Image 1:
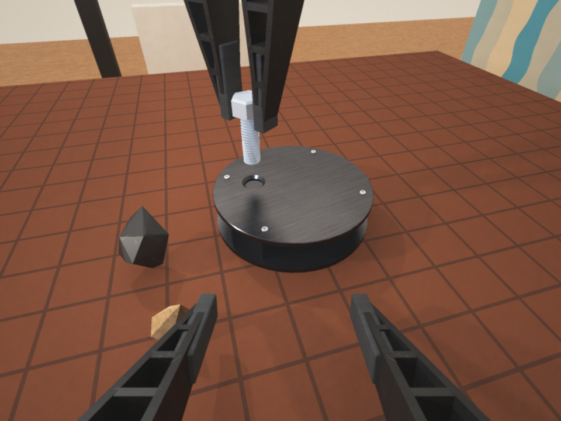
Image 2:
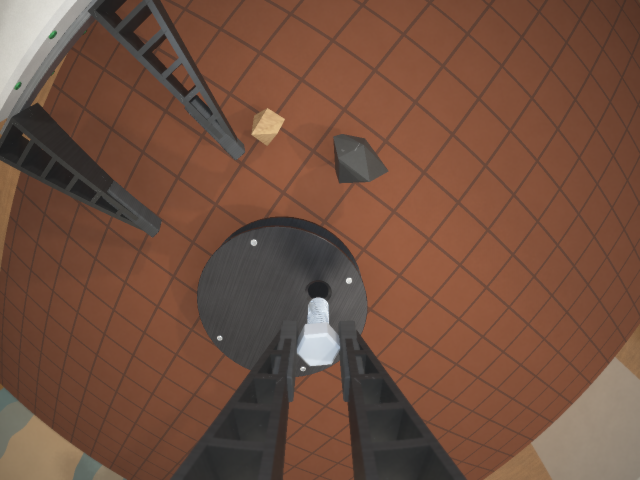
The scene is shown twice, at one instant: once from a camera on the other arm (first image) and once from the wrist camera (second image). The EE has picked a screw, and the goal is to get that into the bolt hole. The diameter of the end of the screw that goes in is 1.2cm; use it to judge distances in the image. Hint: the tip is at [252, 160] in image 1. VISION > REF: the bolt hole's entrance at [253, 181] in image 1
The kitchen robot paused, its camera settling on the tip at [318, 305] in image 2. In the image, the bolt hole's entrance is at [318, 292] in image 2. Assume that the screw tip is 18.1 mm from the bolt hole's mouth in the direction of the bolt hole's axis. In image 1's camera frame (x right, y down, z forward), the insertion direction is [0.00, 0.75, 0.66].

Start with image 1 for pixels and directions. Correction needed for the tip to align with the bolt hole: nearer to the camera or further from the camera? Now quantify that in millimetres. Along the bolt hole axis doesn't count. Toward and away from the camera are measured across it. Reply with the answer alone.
0.1 mm nearer
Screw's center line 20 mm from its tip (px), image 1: [250, 134]
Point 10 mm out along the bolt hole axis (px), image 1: [252, 170]
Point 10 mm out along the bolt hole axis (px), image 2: [318, 299]
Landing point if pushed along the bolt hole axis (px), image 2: [318, 292]
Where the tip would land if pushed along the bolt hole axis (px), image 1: [253, 181]
